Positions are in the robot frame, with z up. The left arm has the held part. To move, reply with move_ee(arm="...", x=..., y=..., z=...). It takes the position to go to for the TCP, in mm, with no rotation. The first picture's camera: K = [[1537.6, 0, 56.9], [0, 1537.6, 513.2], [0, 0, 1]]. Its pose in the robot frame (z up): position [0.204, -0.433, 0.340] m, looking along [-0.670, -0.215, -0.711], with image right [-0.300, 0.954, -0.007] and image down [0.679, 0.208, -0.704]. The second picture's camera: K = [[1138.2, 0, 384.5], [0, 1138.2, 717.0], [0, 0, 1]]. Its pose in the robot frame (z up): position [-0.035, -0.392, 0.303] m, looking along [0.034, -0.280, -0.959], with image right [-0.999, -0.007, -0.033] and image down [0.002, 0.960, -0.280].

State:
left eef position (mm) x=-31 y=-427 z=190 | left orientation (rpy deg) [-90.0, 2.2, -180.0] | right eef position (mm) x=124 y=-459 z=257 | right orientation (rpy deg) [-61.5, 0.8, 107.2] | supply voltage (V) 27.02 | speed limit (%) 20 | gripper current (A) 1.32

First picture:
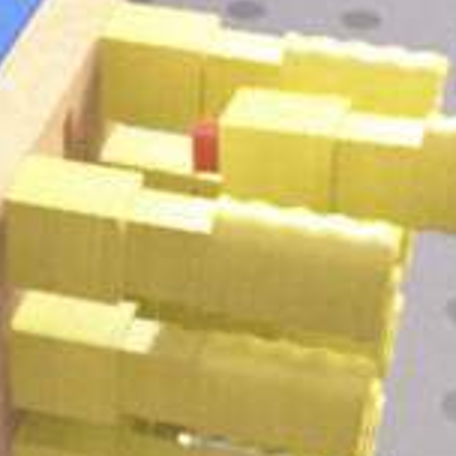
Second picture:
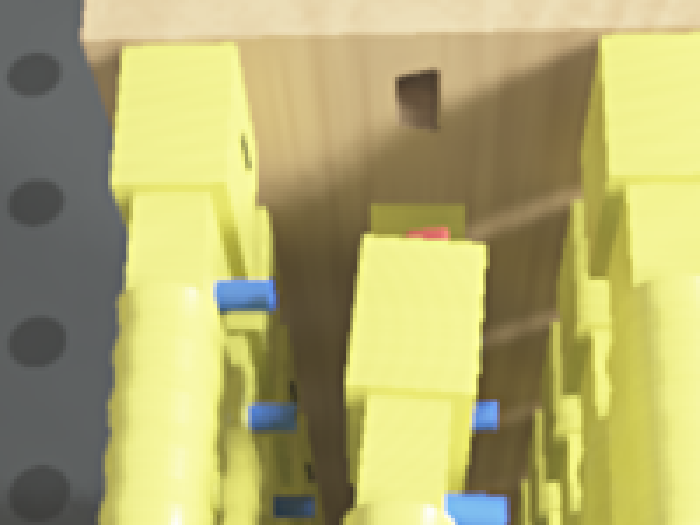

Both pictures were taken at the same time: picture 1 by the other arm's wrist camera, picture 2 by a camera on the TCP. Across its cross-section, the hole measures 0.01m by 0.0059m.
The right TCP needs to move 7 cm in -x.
move_ee(arm="right", x=54, y=-459, z=257)
